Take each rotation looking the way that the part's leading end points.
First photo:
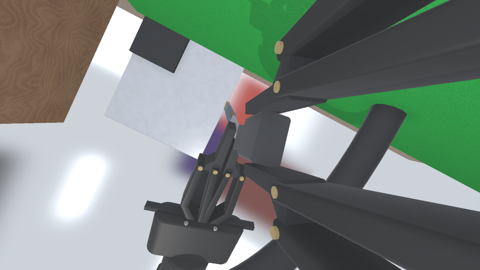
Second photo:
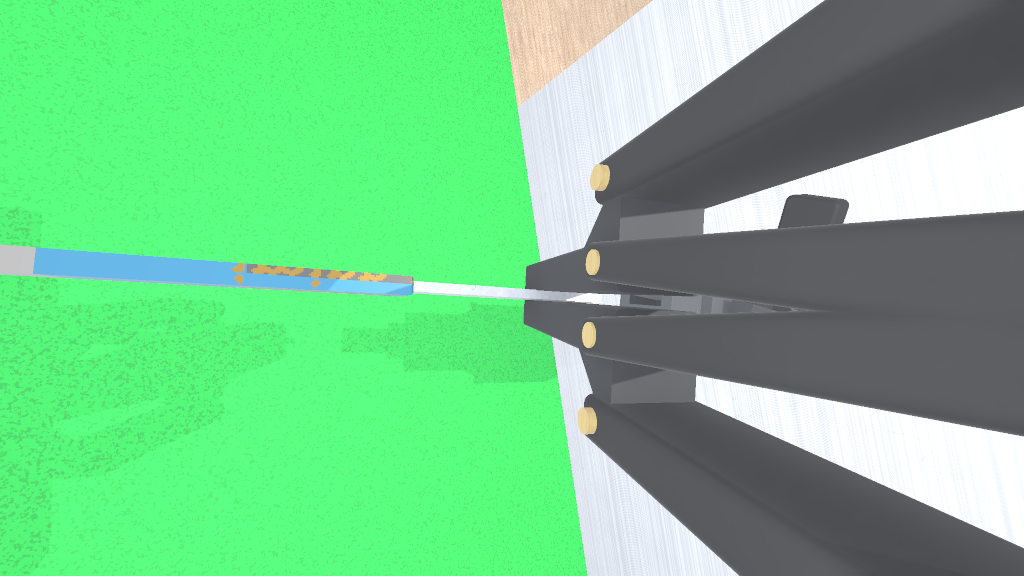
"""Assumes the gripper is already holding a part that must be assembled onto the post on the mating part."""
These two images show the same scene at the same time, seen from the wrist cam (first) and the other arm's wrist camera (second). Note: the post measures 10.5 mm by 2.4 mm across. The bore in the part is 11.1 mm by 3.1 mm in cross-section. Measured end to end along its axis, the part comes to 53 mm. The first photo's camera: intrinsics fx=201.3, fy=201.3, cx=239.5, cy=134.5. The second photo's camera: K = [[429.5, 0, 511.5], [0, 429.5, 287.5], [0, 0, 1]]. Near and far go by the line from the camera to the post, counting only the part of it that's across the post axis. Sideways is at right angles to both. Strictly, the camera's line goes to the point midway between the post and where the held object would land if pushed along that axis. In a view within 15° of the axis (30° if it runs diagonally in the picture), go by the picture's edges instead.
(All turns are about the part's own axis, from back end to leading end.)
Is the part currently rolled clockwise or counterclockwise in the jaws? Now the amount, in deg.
clockwise, 13°

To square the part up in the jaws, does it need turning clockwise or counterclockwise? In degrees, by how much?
counterclockwise, 13°
